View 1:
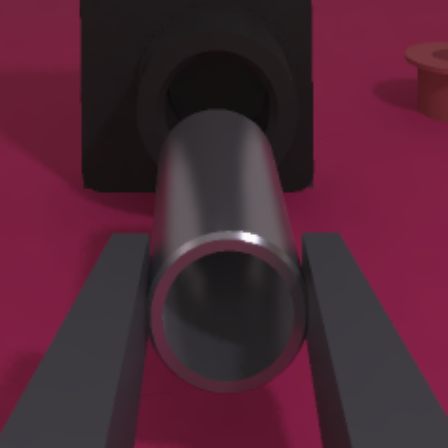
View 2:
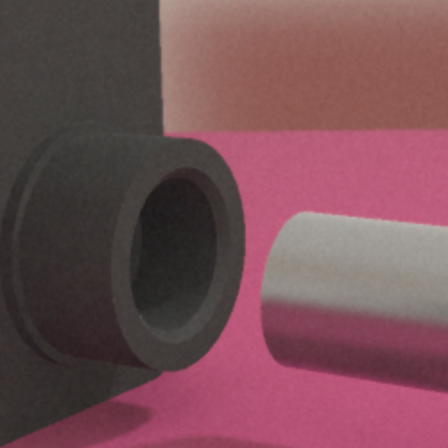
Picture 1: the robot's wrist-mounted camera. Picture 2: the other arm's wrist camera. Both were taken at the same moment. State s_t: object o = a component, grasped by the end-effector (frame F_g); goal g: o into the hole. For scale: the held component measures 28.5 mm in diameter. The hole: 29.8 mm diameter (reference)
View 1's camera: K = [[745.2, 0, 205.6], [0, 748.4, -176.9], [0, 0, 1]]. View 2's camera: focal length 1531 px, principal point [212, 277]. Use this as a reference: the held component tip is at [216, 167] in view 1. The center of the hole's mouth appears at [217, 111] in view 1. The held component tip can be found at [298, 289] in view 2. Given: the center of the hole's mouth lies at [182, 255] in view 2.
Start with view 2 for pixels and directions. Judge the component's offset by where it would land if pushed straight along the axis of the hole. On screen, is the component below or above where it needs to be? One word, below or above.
below
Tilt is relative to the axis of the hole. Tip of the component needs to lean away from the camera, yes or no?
Yes
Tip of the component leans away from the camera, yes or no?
No
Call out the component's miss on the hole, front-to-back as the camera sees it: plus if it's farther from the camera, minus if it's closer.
+1 mm
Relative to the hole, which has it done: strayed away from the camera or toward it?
away
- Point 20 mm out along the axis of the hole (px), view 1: [216, 141]
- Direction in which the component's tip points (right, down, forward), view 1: [-0.03, -0.02, 1.00]
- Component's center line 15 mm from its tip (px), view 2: [373, 300]
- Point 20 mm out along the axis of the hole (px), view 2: [271, 266]
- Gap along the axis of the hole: 26 mm
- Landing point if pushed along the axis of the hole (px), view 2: [182, 275]
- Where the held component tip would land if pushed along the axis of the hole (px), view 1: [216, 125]
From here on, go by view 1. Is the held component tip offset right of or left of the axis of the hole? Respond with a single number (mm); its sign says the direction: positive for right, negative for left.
0
